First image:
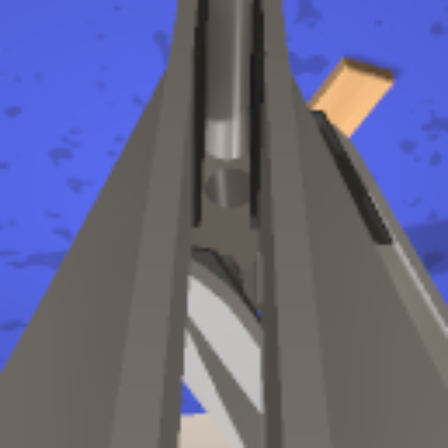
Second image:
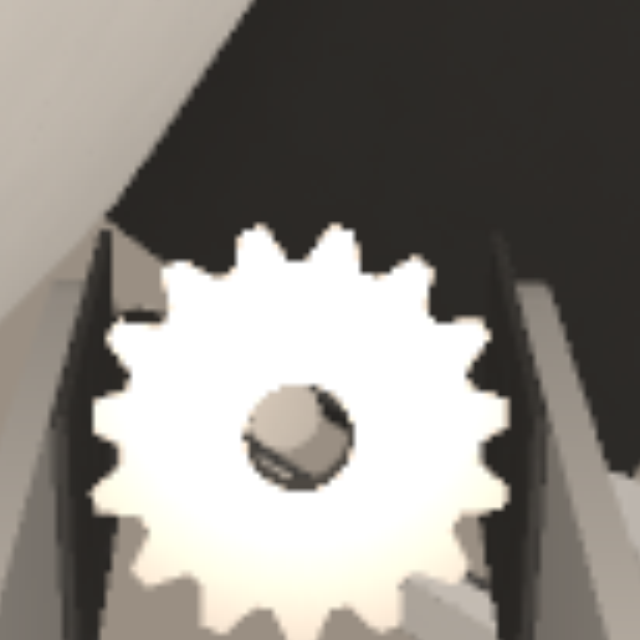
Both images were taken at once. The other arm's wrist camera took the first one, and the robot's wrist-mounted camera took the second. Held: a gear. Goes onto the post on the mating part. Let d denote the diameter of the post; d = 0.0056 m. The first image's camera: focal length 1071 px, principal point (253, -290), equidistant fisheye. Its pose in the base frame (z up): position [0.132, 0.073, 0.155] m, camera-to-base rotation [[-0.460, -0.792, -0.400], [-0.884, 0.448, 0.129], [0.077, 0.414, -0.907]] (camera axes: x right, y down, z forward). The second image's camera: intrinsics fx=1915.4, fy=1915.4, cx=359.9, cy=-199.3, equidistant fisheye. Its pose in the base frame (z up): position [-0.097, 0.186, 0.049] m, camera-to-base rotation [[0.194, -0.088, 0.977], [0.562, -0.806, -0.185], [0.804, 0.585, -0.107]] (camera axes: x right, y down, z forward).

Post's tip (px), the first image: (226, 146)
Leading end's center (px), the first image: (230, 187)
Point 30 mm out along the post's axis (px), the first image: (223, 294)
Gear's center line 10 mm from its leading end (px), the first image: (234, 228)
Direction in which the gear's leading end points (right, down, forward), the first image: [-0.04, -0.89, -0.45]
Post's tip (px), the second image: (283, 413)
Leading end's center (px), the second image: (299, 429)
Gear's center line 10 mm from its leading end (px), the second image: (299, 434)
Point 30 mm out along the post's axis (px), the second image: (379, 451)
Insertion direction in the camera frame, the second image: [-0.23, 0.23, 0.94]
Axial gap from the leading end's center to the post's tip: 7.6 mm
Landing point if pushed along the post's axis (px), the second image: (278, 420)
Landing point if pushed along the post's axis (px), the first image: (231, 146)
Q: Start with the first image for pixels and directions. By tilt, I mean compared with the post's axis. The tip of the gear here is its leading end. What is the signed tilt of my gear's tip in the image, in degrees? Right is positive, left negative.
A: -4°
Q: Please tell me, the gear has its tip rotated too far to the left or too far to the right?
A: Too far to the left.
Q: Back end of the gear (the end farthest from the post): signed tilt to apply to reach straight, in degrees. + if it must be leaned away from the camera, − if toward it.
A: -11°
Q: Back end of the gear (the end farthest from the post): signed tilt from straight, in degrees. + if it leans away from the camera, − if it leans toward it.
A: 11°
